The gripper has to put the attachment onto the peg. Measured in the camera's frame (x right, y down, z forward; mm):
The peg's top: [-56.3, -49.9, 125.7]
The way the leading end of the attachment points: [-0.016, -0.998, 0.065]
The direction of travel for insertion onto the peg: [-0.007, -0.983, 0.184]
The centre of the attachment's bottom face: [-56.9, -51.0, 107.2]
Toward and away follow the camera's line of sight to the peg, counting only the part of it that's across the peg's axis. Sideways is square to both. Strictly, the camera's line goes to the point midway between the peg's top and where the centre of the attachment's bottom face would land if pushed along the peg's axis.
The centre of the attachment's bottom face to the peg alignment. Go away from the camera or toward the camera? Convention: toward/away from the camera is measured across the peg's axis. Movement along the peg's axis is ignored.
Away
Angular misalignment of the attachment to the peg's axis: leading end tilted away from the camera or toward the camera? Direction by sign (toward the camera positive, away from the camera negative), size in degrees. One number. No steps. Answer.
6
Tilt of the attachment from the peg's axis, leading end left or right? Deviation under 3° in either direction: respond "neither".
Left
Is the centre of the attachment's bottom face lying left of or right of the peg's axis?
Left
